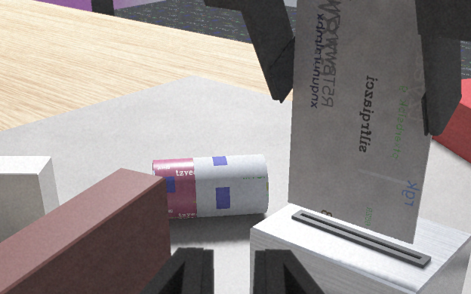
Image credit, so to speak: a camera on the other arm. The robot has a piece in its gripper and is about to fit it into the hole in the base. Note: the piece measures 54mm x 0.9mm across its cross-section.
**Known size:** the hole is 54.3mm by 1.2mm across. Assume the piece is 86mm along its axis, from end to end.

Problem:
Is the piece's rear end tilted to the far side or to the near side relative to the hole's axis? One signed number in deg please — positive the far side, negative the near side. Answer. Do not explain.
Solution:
0

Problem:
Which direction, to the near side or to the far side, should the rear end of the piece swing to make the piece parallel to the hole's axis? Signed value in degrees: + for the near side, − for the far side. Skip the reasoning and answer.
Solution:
0

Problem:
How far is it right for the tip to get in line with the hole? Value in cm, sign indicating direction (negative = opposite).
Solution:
0.5

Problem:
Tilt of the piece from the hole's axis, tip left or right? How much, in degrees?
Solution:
0°

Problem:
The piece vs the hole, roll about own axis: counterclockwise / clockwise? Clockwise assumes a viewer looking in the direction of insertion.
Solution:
Counterclockwise

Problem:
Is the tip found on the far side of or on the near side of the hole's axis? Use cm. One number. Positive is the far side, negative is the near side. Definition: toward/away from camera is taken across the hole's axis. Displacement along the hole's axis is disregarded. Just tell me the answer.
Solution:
-0.8

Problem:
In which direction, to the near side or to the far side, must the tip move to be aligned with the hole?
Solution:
Far side
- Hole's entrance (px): (357, 234)
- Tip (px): (346, 222)
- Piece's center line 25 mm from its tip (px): (352, 163)
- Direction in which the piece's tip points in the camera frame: [0.00, 0.86, 0.51]
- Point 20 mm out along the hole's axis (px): (362, 190)
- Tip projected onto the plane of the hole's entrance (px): (344, 244)
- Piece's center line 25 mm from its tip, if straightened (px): (352, 162)
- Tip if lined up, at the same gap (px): (359, 213)
